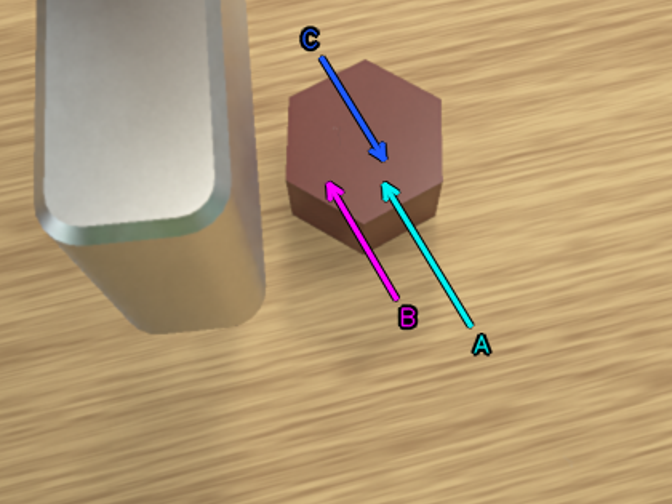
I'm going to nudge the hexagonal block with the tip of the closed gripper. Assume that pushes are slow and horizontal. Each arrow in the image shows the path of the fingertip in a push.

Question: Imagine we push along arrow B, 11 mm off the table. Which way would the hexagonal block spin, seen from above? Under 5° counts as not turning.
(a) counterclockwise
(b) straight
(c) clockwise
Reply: c
